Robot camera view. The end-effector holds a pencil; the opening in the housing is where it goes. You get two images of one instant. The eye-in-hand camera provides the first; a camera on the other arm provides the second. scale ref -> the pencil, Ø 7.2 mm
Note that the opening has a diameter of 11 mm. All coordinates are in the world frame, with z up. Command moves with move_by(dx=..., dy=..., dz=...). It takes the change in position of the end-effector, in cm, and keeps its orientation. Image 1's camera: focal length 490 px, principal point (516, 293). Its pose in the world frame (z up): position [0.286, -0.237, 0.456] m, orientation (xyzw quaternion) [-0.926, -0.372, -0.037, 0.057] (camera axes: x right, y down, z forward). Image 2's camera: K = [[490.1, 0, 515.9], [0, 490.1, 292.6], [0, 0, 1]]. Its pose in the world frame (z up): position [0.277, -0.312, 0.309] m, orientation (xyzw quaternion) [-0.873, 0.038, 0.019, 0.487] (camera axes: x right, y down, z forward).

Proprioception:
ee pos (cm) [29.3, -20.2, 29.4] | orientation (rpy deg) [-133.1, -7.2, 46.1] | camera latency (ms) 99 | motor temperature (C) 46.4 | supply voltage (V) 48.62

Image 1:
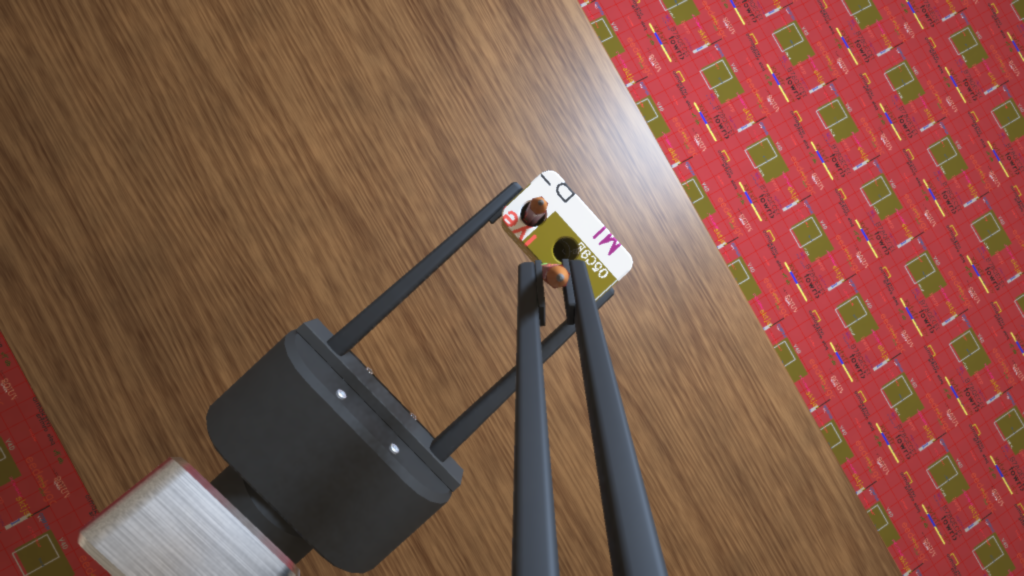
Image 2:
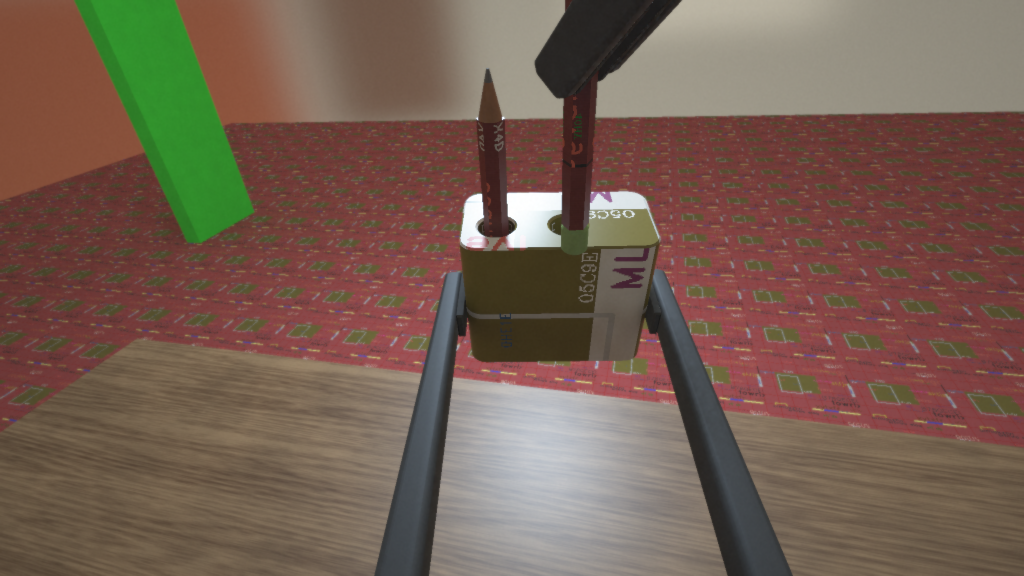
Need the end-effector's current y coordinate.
-20.2 cm
